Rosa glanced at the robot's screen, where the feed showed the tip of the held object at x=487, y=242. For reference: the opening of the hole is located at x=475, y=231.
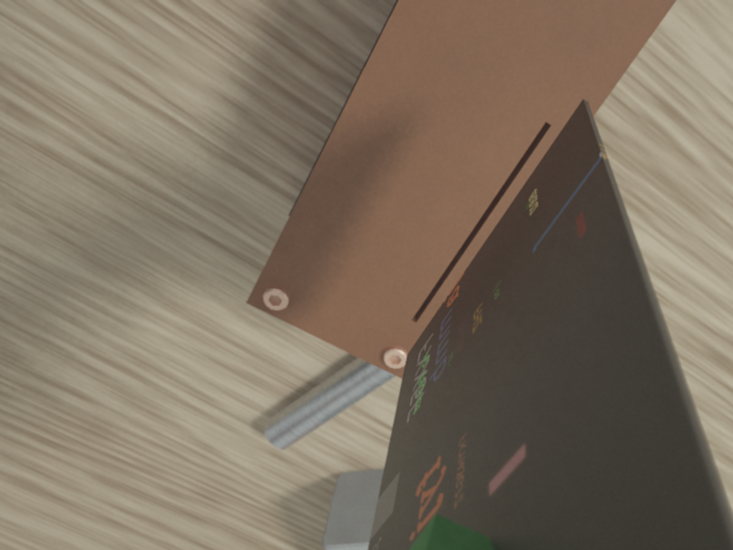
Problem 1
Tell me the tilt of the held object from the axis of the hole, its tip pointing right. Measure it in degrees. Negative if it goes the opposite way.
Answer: 1

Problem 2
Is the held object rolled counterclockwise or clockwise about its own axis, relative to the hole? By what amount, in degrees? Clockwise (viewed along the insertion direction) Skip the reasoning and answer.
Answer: 0°

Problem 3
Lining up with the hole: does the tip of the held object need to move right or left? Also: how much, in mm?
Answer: Left, 2 mm

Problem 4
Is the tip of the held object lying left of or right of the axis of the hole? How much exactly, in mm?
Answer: Right, 2 mm

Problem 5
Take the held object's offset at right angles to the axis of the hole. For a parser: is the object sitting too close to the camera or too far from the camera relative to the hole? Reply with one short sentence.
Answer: It is too close to the camera.

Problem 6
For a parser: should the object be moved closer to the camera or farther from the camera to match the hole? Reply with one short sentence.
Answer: It should be moved farther from the camera.
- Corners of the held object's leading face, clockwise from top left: x=577, y=106, x=582, y=109, x=414, y=351, x=410, y=349
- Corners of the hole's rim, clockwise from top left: x=542, y=126, x=548, y=129, x=418, y=319, x=413, y=317
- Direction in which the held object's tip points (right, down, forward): [0.06, -0.56, 0.83]
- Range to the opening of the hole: 15.4 cm
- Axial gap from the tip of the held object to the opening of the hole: 33 mm
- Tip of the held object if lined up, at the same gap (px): x=472, y=313
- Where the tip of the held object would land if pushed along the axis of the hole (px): x=486, y=169
